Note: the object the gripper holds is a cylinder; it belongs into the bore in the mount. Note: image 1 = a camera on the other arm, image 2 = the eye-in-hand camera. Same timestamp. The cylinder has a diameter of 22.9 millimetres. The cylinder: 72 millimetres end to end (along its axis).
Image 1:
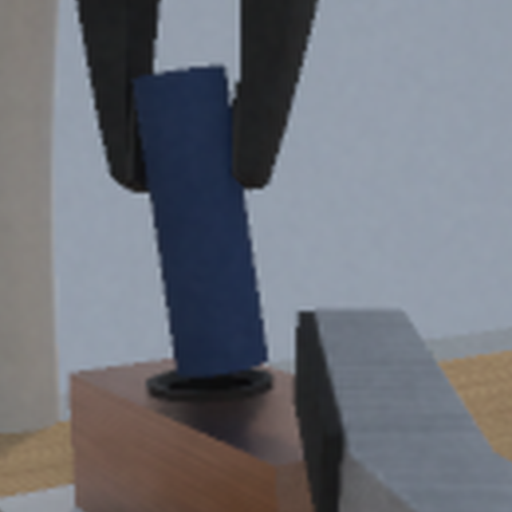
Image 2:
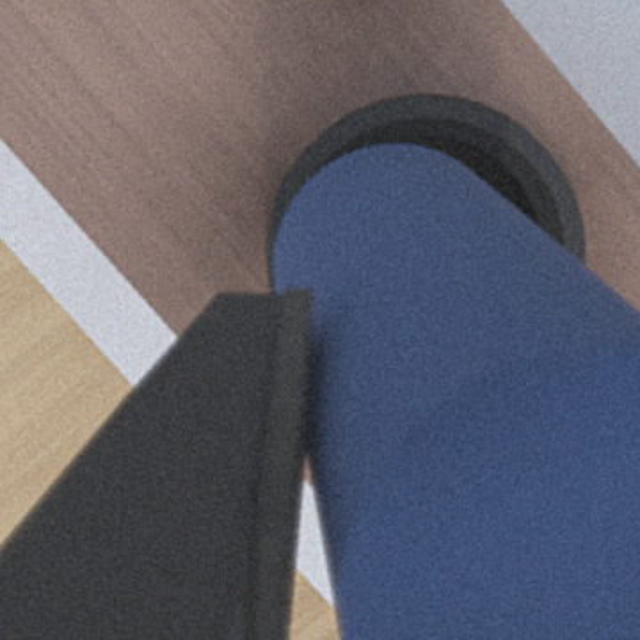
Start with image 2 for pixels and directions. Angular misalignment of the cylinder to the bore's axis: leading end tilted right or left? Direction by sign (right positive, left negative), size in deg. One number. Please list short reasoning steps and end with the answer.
Leading end at (394, 262)
50 mm back along its center line: (495, 435)
If it were straight, that would be at (412, 440)
The difference has a component of 83.5 px right
At about 16.47 px/mm, that's 83.5 / 16.47 = 5.1 mm
Its back end leans asin(5.1 / 50) = 6° that way, so its leading end points left
Answer: -6

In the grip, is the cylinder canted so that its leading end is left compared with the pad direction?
yes

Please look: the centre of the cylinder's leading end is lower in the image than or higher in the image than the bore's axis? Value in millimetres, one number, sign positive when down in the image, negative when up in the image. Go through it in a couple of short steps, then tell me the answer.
Leading end at (394, 262), bore at (426, 255)
Gap along the axis ≈ 3.2 mm
Pushed straight in, it lands at (393, 255)
Its miss has a component of 0.4 px up in the image
Scale that way ≈ 10.1 px/mm
Offset = 0.4 / 10.1 = 0.0 mm
Answer: 0.0
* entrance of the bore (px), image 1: (210, 378)
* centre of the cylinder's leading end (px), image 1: (222, 365)
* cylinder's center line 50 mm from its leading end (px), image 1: (192, 162)
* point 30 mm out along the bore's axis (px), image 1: (204, 256)
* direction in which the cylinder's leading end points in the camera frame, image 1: [0.15, 0.99, 0.03]
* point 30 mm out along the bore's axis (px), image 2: (443, 337)
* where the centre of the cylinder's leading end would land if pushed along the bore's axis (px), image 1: (223, 378)
